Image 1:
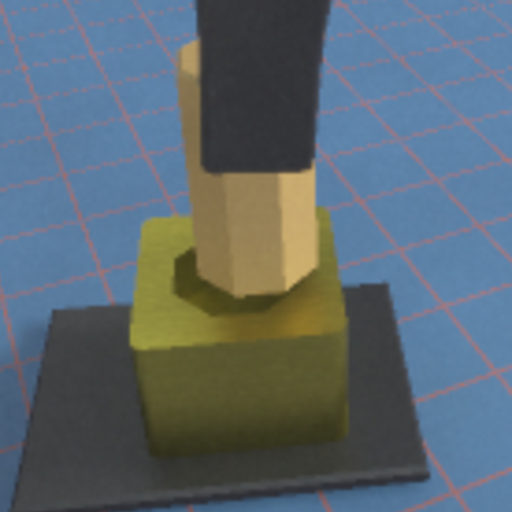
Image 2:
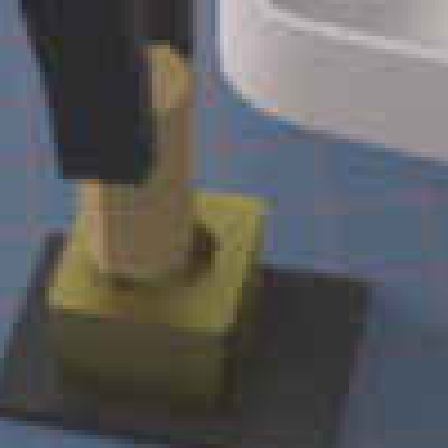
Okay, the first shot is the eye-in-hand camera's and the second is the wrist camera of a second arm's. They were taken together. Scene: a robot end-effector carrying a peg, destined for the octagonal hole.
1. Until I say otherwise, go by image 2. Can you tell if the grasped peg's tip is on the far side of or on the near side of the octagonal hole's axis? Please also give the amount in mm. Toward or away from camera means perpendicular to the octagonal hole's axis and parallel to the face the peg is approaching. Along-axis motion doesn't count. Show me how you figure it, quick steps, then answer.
Image 2: tip at [138, 241], octagonal hole at [157, 251]
Image 1: tip at [257, 259], octagonal hole at [237, 270]
Let g be the gap along the axis, d the offset away from image 2's camera, and s the offset to the right in image 2
s ≈ -3.2 mm
In image 2 it looks 1.7 mm out along the axis: 0.68 g + 0.73 d + 0.01 s = 1.7
In image 1 it looks 1.5 mm out along the axis: 0.77 g - 0.62 d - 0.14 s = 1.5
Solving: g = 1.9 mm, d = 0.6 mm
Final answer: 0.6 mm to the far side
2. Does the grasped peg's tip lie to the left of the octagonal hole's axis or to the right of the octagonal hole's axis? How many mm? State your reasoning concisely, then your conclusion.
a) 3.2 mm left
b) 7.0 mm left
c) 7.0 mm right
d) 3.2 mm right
Tip at [138, 241], octagonal hole at [157, 251]
Gap along the axis ≈ 1.9 mm
Pushed straight in, it lands at [138, 249]
Its miss has a component of 18.4 px left
Scale that way ≈ 5.8 px/mm
Offset = 18.4 / 5.8 = 3.2 mm
Final answer: a
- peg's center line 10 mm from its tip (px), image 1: [253, 207]
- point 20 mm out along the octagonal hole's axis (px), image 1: [228, 166]
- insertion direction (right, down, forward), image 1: [0.00, 0.85, 0.52]
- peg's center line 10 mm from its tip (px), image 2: [137, 200]
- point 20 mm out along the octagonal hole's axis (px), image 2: [156, 167]
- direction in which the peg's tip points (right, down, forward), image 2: [0.10, 0.56, 0.82]
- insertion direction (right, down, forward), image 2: [0.10, 0.56, 0.82]
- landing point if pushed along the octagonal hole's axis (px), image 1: [258, 268]
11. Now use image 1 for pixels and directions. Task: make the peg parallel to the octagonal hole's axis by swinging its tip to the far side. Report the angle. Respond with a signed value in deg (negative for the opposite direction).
0
